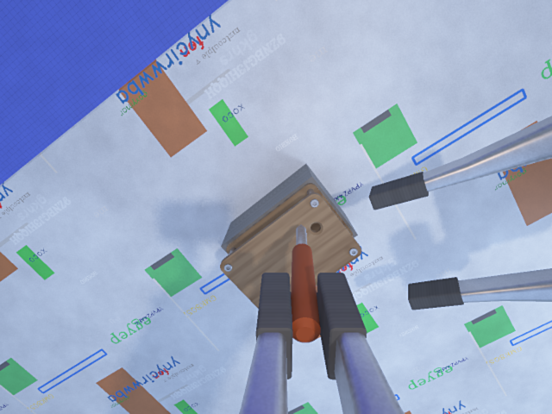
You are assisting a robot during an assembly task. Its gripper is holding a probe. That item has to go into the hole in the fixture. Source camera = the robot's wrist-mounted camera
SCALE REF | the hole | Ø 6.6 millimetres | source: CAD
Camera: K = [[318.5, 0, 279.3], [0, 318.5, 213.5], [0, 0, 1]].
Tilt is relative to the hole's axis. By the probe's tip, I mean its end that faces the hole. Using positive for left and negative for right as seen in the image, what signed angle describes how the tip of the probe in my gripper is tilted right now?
-3°
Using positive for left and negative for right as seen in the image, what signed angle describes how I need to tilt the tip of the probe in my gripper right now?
3°
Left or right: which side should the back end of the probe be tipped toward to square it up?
Right
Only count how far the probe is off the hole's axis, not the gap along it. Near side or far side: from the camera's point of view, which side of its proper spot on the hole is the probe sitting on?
Near side
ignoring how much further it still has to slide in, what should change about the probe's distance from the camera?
make it farther
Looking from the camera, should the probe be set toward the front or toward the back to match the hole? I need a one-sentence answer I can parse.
It should be set toward the back.
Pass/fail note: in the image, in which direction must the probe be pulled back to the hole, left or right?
Right
